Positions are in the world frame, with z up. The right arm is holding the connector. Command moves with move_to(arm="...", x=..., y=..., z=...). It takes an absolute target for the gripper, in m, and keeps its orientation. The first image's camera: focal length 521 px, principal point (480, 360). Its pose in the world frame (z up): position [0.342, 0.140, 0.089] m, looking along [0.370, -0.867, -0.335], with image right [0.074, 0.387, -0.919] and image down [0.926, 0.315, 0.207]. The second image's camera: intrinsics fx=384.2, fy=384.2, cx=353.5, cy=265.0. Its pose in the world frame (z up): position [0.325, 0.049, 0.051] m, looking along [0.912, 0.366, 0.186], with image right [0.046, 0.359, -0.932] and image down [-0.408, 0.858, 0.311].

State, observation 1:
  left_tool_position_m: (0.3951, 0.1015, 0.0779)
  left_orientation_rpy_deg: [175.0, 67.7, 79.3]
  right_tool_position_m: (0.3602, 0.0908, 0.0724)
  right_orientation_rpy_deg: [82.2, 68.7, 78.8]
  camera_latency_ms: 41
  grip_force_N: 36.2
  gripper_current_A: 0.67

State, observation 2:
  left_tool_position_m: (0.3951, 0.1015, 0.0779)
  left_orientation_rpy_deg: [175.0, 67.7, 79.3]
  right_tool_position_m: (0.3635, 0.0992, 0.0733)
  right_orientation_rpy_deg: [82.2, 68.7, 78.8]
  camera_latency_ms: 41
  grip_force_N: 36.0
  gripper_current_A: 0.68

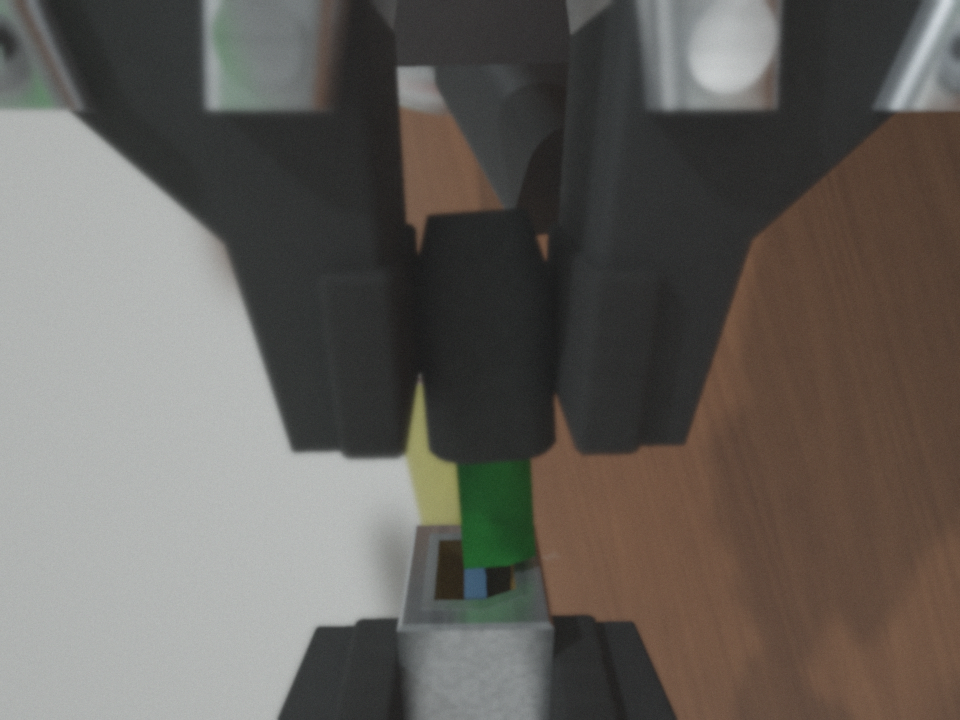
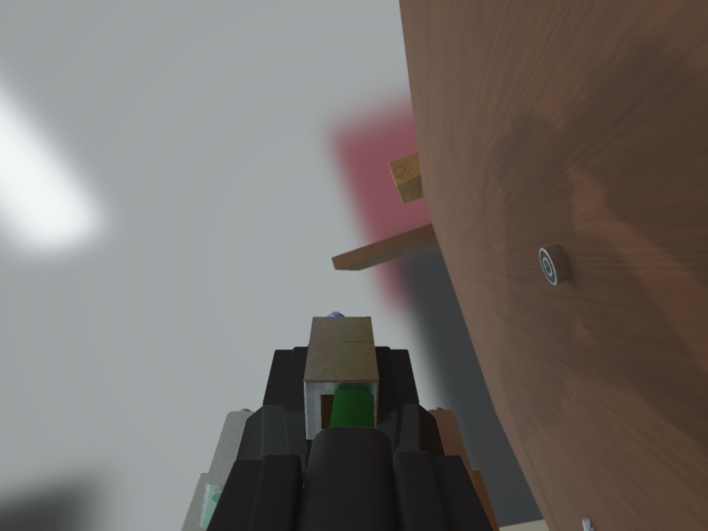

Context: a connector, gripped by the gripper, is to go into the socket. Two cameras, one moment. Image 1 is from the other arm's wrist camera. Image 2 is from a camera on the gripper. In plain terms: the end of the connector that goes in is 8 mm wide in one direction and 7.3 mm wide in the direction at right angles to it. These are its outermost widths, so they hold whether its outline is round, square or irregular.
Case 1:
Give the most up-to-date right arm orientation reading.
[82.2, 68.7, 78.8]

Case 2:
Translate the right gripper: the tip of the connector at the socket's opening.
move_to(arm="right", x=0.3643, y=0.1003, z=0.0765)
